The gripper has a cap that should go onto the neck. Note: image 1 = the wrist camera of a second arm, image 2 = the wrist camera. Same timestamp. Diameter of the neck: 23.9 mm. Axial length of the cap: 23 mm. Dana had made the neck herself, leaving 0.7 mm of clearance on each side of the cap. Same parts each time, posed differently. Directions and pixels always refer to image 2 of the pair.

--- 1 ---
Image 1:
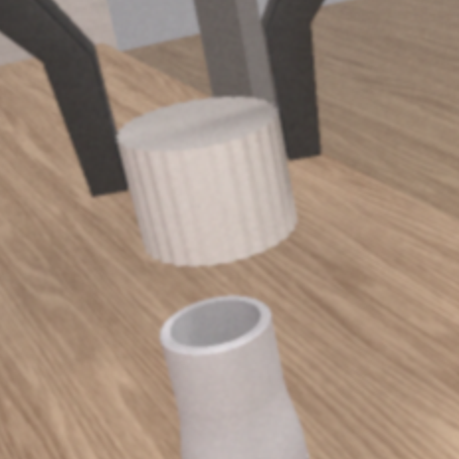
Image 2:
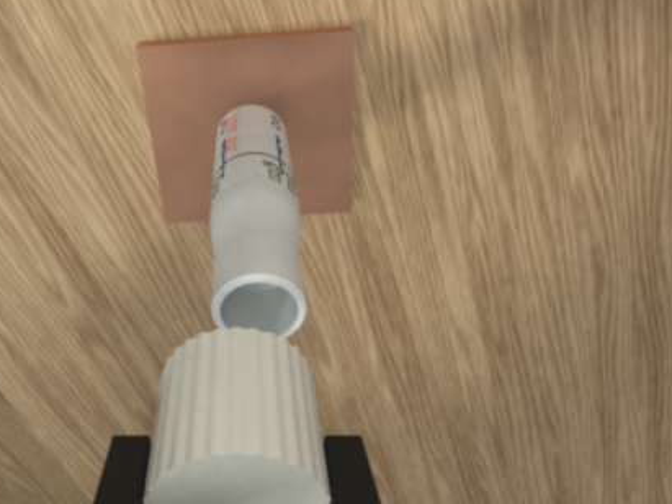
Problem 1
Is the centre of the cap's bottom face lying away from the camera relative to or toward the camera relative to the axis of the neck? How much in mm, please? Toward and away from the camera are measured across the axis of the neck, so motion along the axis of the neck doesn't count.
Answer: 6.3 mm toward

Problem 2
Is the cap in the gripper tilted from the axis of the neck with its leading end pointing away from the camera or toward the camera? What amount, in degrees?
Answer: 0 deg

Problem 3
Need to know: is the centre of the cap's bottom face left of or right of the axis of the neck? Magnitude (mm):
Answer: 5.2 mm left
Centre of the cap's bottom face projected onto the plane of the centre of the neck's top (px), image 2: [237, 293]

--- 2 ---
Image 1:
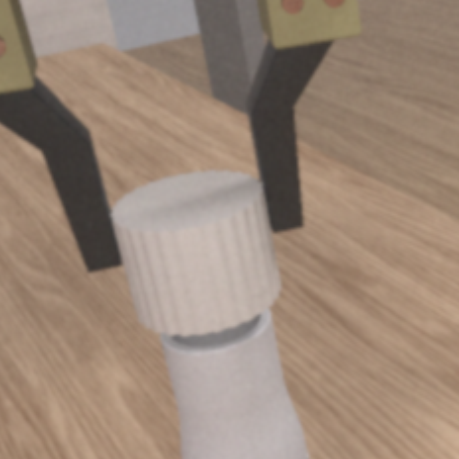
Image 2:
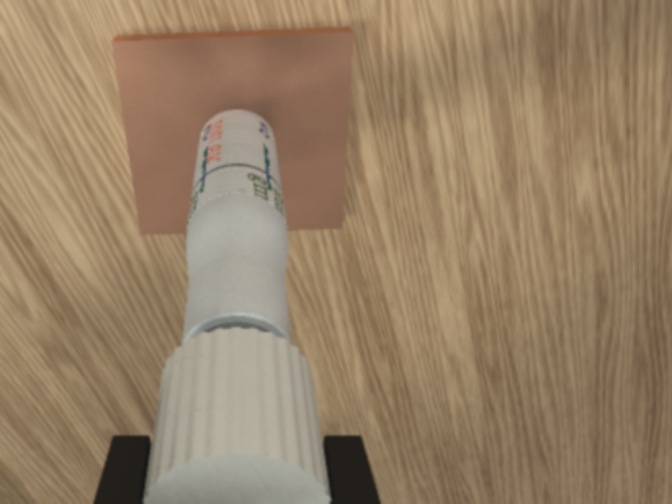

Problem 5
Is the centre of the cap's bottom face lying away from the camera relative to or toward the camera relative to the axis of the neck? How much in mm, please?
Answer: 0.0 mm

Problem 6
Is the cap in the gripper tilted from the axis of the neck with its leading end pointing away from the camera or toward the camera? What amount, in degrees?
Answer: 0 deg

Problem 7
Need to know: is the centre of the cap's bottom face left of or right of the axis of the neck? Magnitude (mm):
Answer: 0.0 mm
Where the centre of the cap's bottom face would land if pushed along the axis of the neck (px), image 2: [237, 355]

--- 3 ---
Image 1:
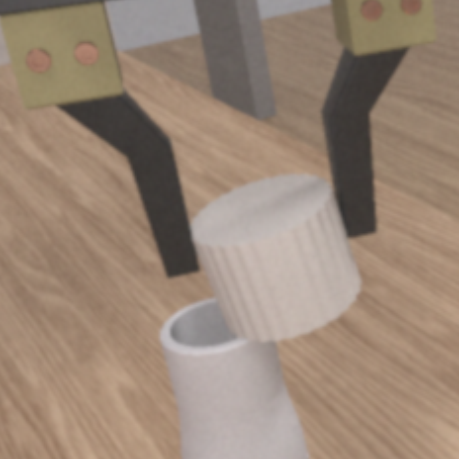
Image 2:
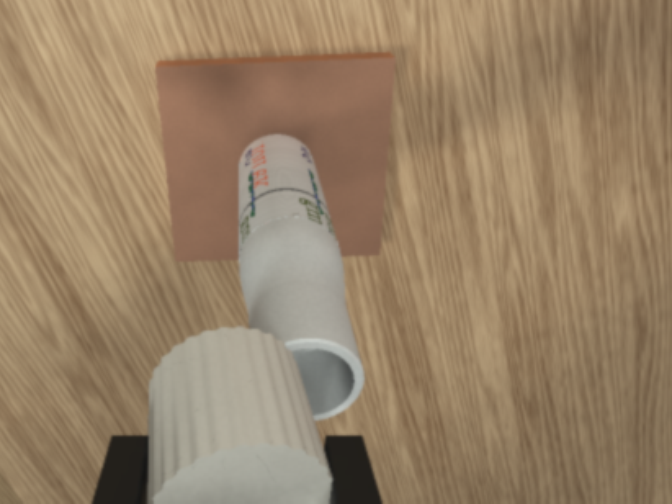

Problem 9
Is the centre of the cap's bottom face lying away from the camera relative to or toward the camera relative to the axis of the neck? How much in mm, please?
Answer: 3.7 mm toward

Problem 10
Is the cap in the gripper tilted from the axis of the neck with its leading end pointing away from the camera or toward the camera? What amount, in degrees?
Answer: 1 deg toward

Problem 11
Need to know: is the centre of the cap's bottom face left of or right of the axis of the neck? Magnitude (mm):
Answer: 17.0 mm left
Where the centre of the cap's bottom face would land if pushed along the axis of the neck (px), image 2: [225, 374]

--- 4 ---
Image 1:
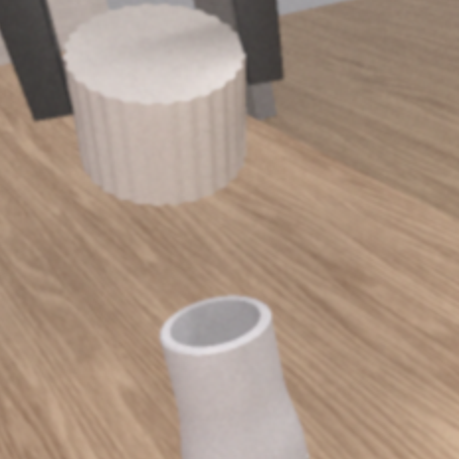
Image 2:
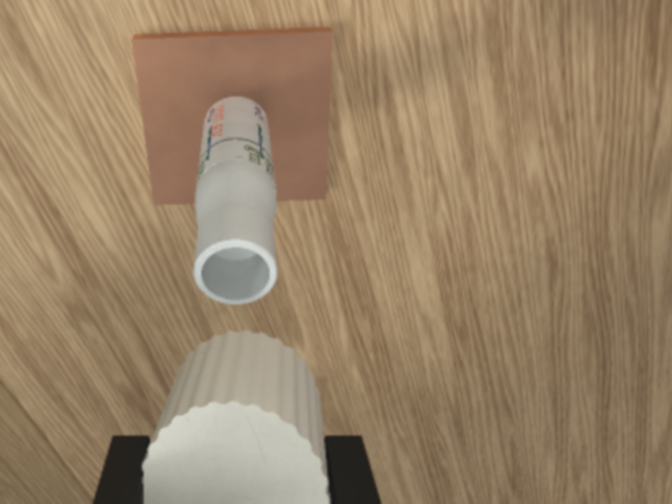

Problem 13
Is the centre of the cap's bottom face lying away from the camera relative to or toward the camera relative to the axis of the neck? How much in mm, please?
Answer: 5.2 mm toward

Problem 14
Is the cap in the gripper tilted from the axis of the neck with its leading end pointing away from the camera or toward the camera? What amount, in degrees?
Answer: 22 deg away

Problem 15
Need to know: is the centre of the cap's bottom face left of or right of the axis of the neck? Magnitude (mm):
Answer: 2.2 mm right
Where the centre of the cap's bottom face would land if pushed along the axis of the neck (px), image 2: [243, 260]

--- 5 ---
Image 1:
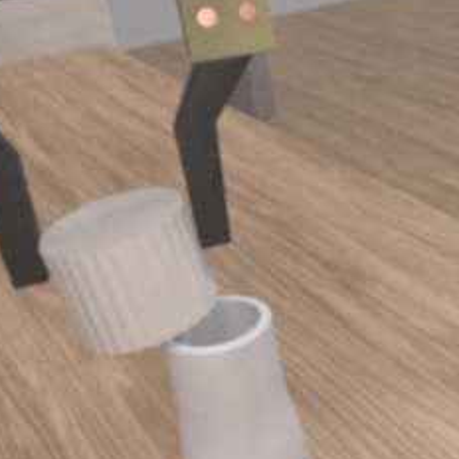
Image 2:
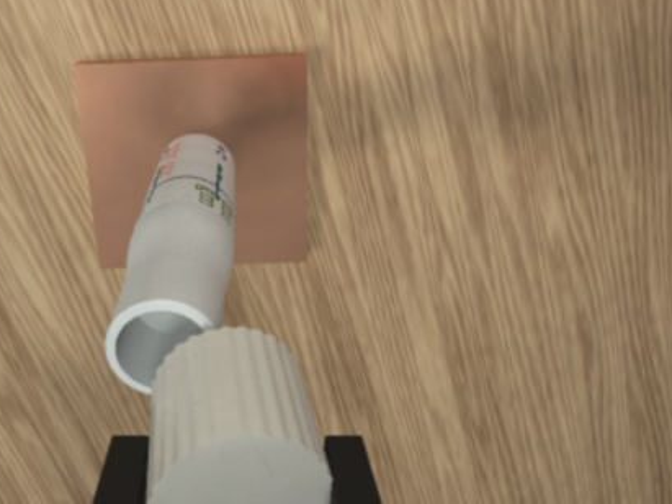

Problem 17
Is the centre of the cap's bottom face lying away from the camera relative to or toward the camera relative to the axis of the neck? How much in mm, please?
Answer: 5.9 mm away

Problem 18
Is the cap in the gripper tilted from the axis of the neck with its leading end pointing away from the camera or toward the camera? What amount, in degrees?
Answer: 1 deg toward

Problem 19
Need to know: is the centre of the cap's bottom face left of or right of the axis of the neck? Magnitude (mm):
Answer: 13.7 mm right
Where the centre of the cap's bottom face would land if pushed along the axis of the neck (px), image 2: [227, 380]

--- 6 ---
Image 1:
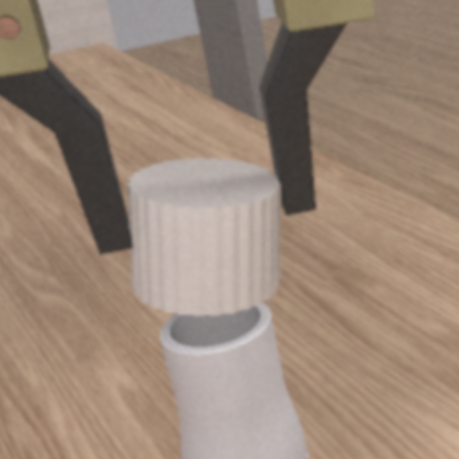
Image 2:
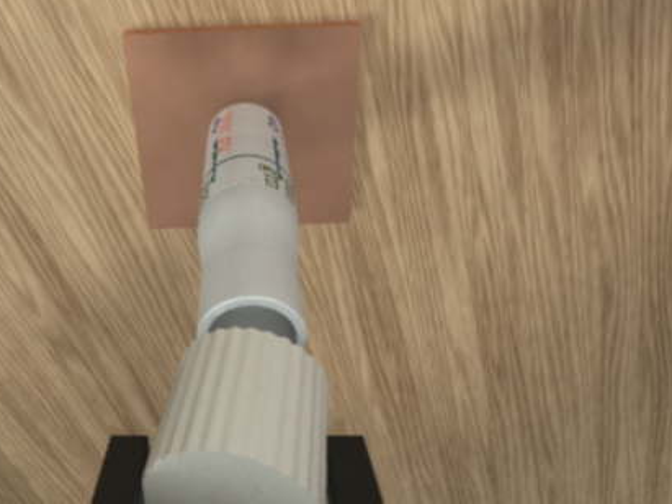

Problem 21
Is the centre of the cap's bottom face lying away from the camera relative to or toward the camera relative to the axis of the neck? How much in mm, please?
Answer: 2.2 mm away

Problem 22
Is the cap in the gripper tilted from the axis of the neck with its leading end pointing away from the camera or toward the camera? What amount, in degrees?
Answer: 0 deg

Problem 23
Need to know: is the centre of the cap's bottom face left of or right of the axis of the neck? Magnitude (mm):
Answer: 0.2 mm left
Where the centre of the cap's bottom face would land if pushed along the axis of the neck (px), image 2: [251, 346]
